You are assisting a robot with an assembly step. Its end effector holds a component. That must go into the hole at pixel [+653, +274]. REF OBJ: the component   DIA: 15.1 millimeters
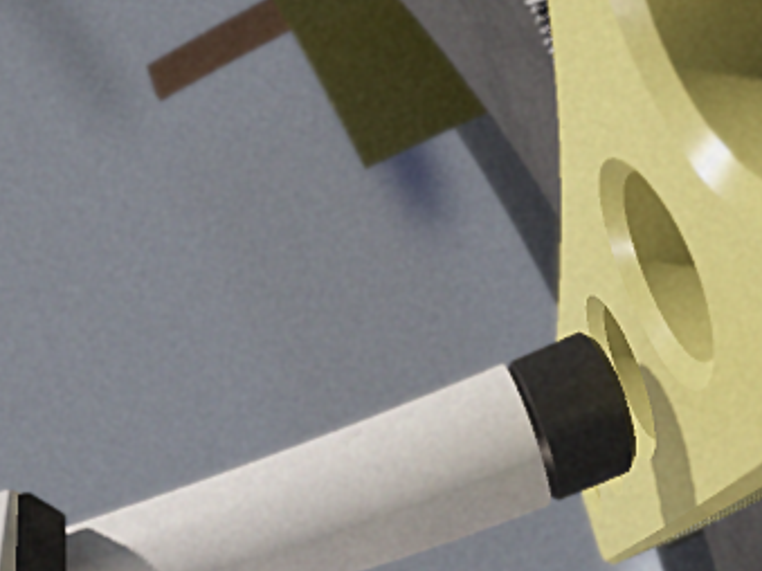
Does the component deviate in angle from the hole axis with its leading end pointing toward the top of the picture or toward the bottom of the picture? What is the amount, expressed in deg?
0°
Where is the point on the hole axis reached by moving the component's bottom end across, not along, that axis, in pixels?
[609, 294]
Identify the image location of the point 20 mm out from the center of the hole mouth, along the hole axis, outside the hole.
[452, 363]
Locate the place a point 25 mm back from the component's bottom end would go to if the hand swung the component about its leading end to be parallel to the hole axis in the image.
[396, 484]
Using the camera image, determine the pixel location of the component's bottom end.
[611, 398]
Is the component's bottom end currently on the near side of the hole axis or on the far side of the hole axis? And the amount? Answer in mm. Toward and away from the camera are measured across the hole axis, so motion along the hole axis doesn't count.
14.6 mm to the far side
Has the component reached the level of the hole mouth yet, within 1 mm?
No
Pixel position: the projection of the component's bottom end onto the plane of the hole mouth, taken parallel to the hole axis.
[649, 381]
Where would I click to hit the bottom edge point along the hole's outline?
[690, 370]
